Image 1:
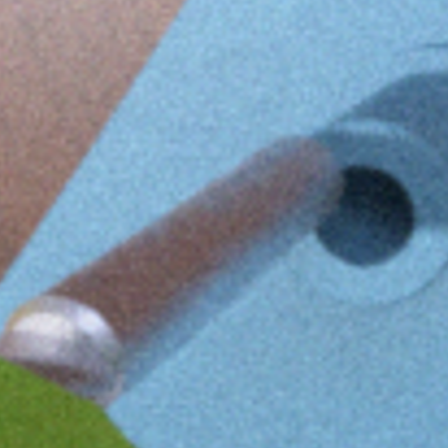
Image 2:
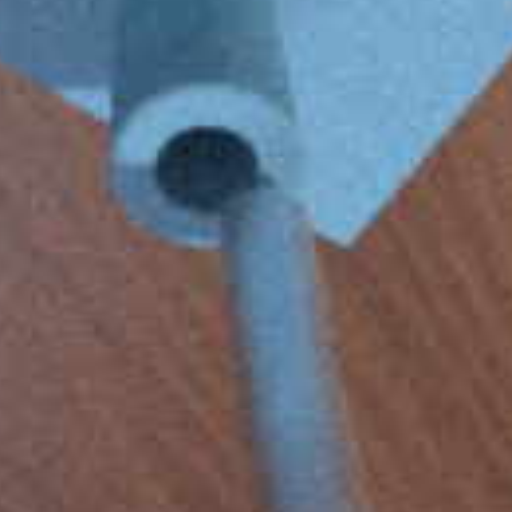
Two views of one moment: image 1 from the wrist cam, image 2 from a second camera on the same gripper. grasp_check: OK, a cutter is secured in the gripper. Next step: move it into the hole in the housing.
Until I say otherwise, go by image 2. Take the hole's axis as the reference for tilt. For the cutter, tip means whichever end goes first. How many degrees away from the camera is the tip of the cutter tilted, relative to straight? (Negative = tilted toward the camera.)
2°
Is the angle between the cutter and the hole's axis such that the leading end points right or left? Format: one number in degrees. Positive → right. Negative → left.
0
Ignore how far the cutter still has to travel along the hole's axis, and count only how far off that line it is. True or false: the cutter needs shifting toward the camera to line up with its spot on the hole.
True
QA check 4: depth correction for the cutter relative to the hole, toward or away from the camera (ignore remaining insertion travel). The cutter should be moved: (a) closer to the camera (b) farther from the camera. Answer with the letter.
a
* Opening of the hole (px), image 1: (362, 216)
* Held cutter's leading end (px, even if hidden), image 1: (299, 177)
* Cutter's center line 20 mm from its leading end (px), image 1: (187, 266)
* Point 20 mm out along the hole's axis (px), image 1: (260, 301)
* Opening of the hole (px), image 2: (207, 170)
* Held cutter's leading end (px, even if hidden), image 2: (263, 220)
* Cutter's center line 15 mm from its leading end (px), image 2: (283, 356)
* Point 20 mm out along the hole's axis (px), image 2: (226, 362)
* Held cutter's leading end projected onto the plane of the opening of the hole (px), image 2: (260, 204)
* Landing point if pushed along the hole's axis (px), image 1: (309, 171)
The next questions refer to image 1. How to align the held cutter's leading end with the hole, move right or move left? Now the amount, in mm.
4.0 mm right
